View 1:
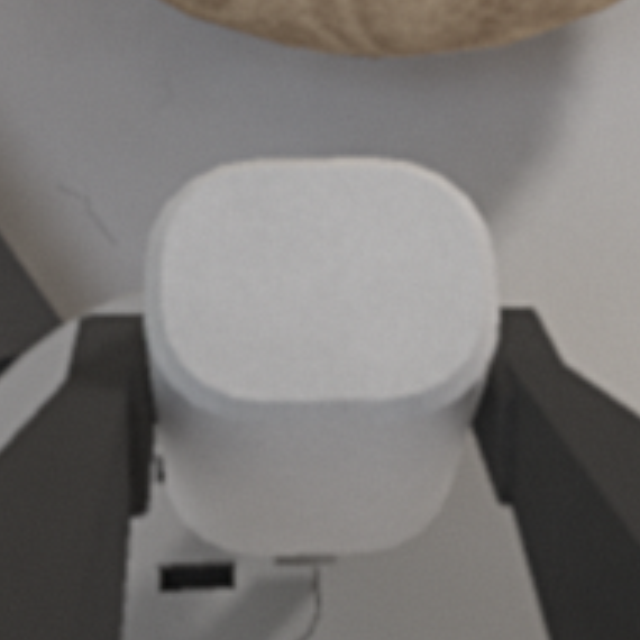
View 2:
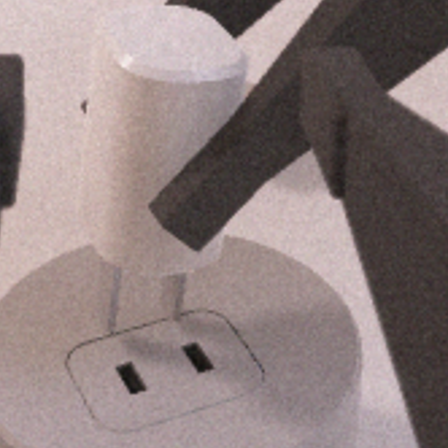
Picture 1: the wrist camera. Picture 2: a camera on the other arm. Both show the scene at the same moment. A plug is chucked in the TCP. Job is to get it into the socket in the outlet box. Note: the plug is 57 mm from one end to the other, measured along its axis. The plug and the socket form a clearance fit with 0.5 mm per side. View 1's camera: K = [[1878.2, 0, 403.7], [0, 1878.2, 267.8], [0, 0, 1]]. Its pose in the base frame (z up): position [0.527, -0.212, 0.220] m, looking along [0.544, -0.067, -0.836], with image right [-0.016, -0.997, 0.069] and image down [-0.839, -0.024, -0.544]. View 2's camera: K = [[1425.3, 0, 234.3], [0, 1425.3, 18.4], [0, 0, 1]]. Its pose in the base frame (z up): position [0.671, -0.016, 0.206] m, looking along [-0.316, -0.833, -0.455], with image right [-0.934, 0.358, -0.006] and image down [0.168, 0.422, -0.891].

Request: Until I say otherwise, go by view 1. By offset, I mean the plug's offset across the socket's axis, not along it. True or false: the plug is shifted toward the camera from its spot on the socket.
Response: False

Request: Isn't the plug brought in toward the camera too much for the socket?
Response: No

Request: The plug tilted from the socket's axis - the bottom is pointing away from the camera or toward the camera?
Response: away

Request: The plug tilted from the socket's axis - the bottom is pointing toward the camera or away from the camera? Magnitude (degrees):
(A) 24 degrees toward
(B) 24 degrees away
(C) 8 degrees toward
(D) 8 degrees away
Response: D
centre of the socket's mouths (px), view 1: (195,521)
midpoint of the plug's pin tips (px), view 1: (302,500)
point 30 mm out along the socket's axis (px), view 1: (187,381)
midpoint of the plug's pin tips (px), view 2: (137,319)
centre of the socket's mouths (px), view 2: (164,367)
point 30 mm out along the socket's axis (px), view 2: (159,227)
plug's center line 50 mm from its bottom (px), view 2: (167,73)
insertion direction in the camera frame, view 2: [0.01, 0.89, 0.45]
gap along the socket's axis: 2.7 mm
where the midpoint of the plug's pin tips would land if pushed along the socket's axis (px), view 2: (138,330)
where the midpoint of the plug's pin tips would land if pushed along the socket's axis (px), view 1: (302,511)
